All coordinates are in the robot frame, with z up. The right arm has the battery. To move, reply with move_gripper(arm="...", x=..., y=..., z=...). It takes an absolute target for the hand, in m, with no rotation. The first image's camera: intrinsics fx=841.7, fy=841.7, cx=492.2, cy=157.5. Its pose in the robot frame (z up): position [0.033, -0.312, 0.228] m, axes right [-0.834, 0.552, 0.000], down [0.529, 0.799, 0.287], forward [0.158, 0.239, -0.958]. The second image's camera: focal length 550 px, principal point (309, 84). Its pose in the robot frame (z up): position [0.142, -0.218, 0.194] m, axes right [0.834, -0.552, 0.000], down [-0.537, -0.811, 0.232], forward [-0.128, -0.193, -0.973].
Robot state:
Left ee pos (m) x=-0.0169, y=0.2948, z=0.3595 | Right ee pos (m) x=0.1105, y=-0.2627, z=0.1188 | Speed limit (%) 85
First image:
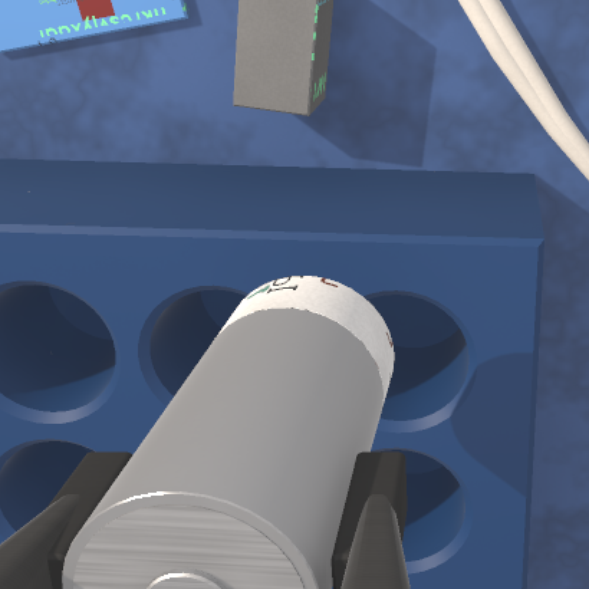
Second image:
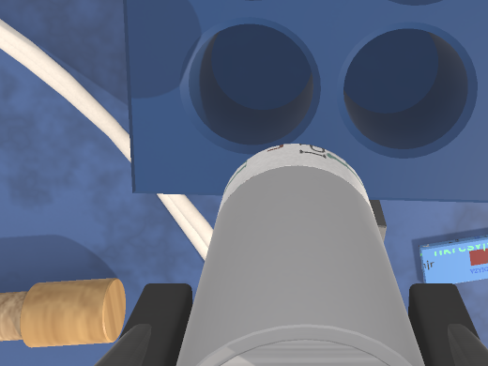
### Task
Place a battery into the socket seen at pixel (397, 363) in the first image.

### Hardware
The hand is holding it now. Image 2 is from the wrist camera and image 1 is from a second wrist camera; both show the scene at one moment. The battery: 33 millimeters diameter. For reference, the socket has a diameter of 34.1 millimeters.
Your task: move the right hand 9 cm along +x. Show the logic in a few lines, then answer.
Now at x=0.1105, y=-0.2627, z=0.1188
Move by x=0.0900, y=0.0000, z=0.0000
x: 0.1105 + 0.0900 = 0.2005
y: -0.2627 + 0.0000 = -0.2627
z: 0.1188 + 0.0000 = 0.1188
Answer: move_gripper(arm="right", x=0.2005, y=-0.2627, z=0.1188)
